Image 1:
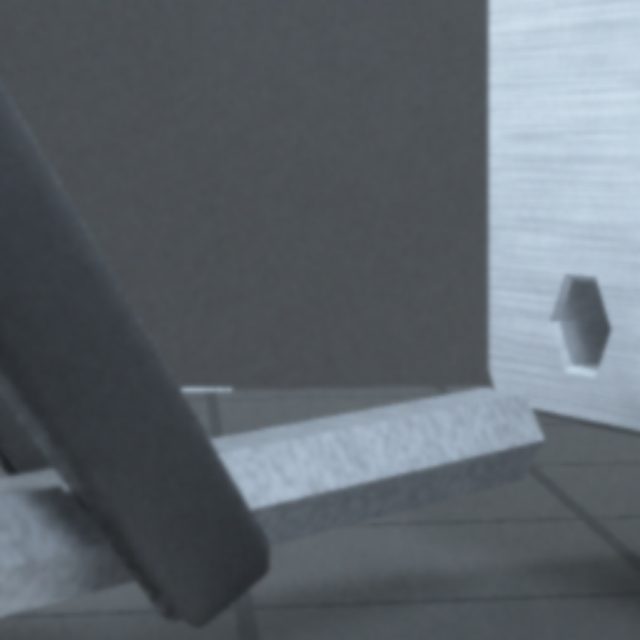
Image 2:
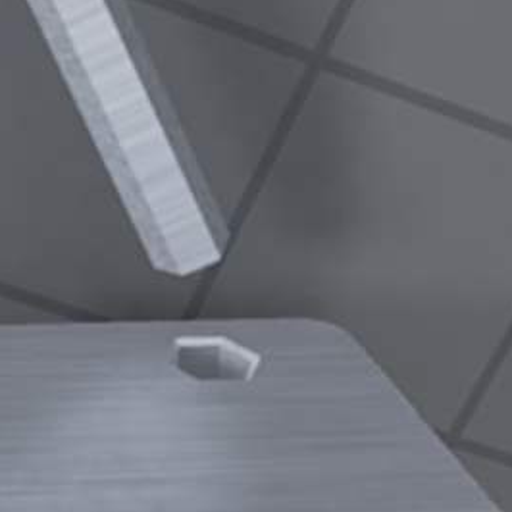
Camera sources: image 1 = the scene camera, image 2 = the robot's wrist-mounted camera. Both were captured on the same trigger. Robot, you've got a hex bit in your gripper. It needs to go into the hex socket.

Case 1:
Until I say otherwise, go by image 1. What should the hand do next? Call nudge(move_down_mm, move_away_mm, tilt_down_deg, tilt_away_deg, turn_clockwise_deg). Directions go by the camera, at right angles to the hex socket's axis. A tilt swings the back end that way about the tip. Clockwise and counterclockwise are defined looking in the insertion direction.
nudge(-10.0, -1.7, -4, 26, -3)
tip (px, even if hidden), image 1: (505, 433)
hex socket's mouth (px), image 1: (580, 325)
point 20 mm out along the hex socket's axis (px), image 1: (399, 334)
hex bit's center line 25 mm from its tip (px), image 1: (346, 468)
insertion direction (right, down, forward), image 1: [0.85, -0.02, 0.53]
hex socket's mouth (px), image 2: (211, 358)
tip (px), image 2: (194, 255)
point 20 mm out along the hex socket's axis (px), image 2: (224, 195)
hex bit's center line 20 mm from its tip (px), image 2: (128, 114)
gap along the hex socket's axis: 8 mm
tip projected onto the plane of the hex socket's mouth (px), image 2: (189, 317)
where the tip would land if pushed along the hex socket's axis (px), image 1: (577, 427)
